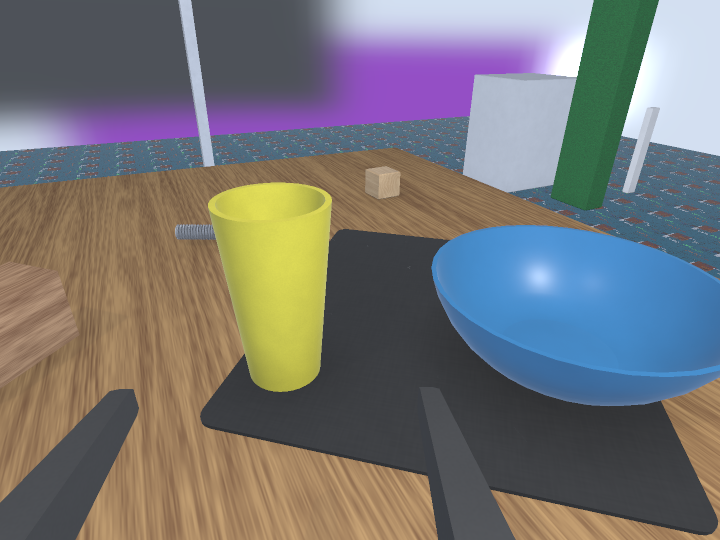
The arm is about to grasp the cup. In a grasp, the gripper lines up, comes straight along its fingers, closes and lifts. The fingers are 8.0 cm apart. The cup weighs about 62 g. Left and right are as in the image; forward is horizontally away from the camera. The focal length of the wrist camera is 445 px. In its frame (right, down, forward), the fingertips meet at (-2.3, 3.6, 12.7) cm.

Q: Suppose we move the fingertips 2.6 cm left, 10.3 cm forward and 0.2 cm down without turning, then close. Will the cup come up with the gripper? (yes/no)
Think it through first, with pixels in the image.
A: Open fingertips: (177, 249) and (341, 249)
Their height above the table: 9.7 cm
Way in: clear.
The fingers overlap it by 0.4 cm from their tips.
They only catch its edge, so the first finger pushes it aside.
Answer: no
